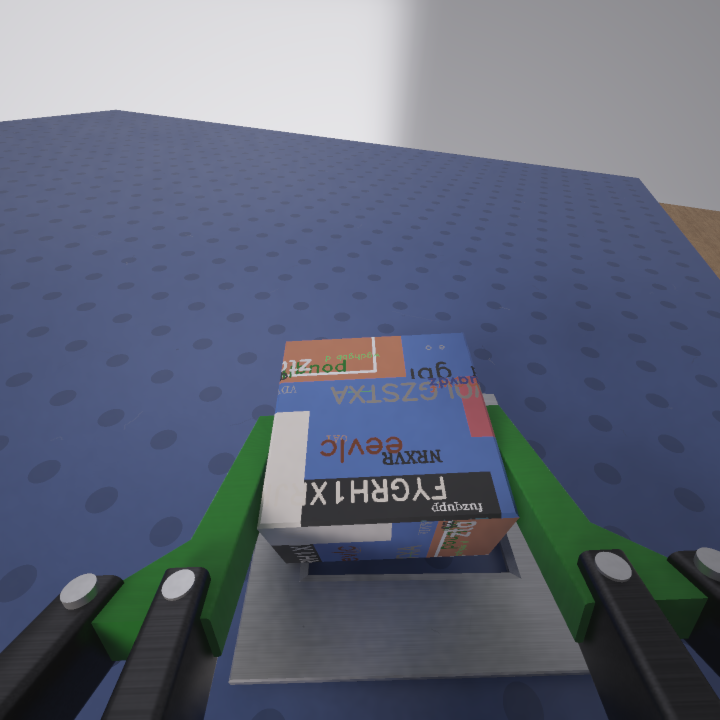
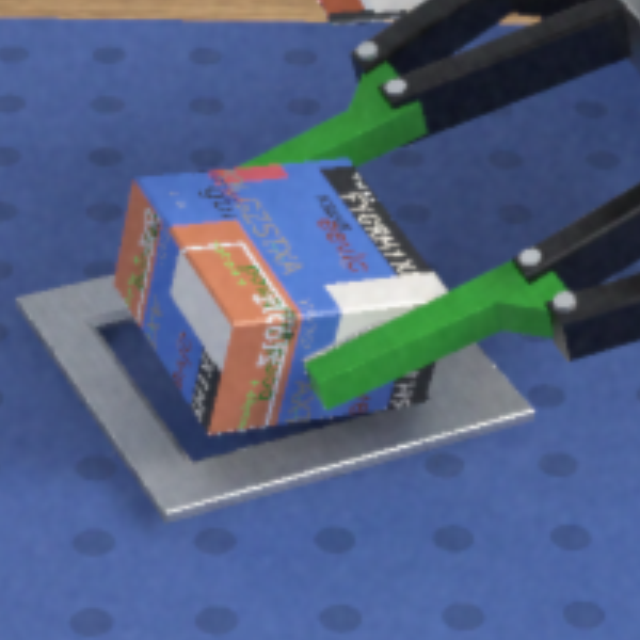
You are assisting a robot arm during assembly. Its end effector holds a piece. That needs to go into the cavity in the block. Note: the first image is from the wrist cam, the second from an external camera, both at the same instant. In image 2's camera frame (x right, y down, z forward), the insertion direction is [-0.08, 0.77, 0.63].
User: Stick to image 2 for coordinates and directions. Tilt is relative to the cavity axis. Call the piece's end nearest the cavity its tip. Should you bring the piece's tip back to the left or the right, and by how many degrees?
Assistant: The right, 10°
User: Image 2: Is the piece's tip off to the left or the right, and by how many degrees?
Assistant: The left, 10°
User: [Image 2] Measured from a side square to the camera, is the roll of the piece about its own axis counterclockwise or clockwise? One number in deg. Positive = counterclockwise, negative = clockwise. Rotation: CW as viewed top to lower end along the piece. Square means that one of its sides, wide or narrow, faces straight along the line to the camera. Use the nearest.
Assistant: 33
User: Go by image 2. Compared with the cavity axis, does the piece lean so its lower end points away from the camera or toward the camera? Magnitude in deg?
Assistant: away, 1°
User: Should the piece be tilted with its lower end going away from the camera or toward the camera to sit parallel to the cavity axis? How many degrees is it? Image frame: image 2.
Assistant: toward, 1°
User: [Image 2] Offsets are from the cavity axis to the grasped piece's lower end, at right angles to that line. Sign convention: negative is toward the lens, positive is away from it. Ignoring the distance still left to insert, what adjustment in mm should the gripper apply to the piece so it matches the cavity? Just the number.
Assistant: 6
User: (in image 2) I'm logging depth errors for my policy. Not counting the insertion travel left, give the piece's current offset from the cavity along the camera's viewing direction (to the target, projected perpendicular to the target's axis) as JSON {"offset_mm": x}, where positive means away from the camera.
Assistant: {"offset_mm": -6}
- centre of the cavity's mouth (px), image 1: [400, 479]
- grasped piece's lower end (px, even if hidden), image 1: [380, 465]
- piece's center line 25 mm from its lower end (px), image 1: [380, 421]
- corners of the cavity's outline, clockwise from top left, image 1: [320, 414], [463, 416], [511, 570], [307, 573]
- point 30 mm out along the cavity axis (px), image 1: [412, 417]
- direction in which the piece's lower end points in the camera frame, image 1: [0.04, 0.66, 0.75]
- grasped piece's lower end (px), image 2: [267, 346]
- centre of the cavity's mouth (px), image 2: [255, 358]
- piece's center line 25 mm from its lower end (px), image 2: [289, 255]
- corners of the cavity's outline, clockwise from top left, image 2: [94, 321], [312, 268], [419, 395], [192, 457]
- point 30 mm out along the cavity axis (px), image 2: [256, 245]
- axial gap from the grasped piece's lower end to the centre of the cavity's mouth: 8 mm
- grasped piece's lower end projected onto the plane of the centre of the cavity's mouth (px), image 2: [267, 375]
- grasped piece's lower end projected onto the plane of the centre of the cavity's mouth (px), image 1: [378, 479]
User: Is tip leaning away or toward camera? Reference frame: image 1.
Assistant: away
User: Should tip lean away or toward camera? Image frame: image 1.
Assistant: toward
